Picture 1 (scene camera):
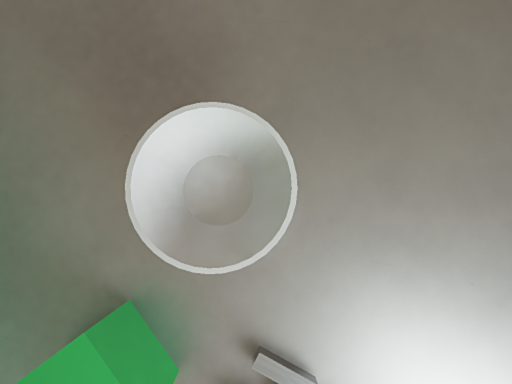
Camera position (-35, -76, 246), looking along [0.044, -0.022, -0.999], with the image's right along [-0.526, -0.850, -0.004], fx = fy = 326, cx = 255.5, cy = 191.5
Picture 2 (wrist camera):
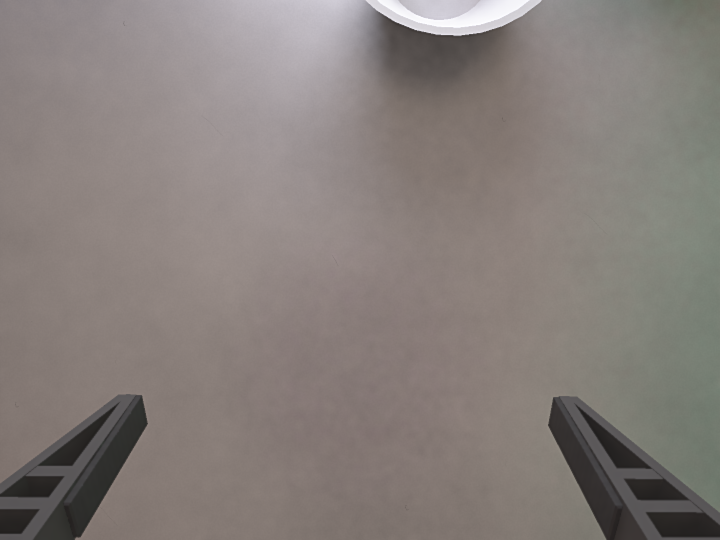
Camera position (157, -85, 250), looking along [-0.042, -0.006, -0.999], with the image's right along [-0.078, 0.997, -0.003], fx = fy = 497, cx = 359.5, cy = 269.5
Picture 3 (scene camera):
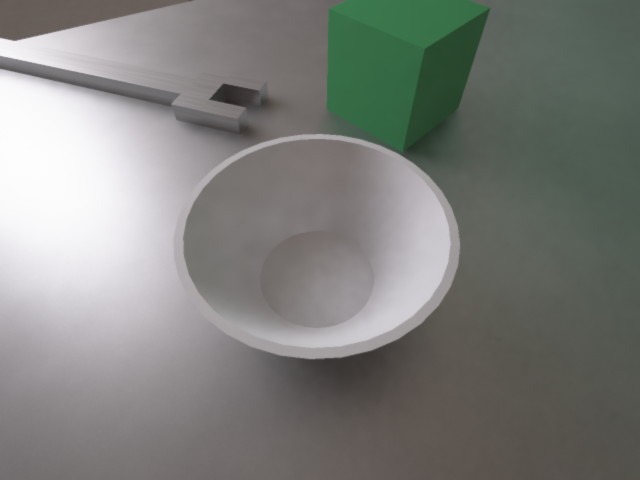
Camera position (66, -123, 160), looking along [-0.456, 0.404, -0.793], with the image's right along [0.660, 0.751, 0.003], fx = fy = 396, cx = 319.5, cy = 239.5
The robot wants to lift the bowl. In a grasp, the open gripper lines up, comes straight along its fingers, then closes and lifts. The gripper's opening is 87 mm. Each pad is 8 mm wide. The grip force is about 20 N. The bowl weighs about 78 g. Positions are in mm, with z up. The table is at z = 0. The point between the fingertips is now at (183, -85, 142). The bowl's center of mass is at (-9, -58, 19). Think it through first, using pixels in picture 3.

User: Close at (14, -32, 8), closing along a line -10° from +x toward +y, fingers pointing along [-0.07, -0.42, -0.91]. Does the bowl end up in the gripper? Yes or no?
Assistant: Open fingertips: (340, 209) and (458, 348)
Their height above the table: 8 mm
Way in: a finger hits the bowl at (373, 145).
Answer: No
